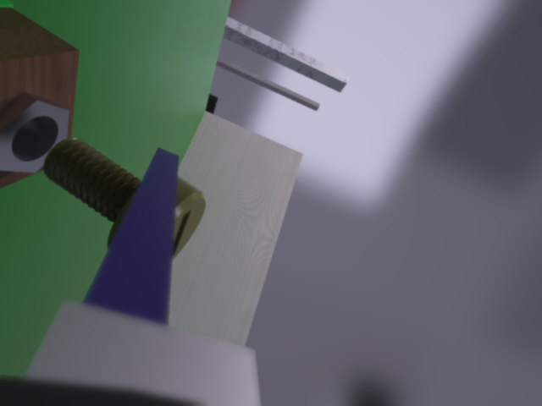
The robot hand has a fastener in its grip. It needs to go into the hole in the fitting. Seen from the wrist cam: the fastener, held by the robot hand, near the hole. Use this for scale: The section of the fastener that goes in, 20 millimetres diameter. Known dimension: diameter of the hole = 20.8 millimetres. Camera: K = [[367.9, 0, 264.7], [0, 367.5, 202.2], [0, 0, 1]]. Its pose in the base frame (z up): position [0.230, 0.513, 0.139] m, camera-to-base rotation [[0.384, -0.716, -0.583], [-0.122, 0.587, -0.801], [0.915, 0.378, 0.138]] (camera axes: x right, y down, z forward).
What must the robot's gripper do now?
It's lined up and straight, so guide it straight in.
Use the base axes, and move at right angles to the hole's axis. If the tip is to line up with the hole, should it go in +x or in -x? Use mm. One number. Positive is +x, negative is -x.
0.1
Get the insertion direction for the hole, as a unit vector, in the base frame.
[0.00, -0.30, -0.95]
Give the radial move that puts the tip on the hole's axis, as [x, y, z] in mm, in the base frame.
[0.1, 0.0, 0.0]
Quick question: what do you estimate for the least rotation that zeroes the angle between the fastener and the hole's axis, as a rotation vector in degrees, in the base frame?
[1, 0, 0]
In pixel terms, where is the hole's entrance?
[36, 139]
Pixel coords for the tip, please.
[63, 157]
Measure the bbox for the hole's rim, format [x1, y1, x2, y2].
[11, 116, 58, 161]
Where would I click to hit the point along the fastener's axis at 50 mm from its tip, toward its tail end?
[165, 227]
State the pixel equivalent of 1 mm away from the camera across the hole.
1.8
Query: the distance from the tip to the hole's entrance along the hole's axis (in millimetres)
14.1 mm
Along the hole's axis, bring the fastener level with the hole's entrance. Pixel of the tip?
[36, 139]
